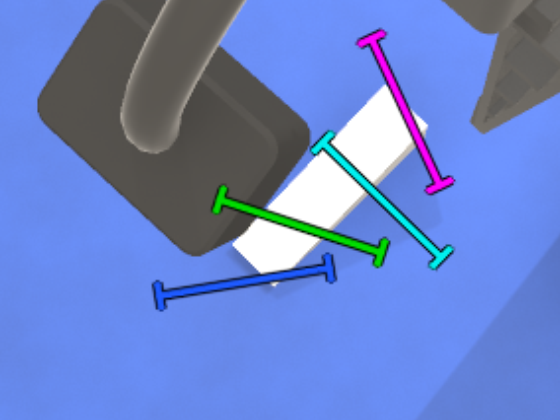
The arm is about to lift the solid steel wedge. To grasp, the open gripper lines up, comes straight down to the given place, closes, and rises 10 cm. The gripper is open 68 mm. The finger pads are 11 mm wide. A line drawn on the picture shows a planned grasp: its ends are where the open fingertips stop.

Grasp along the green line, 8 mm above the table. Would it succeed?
No.
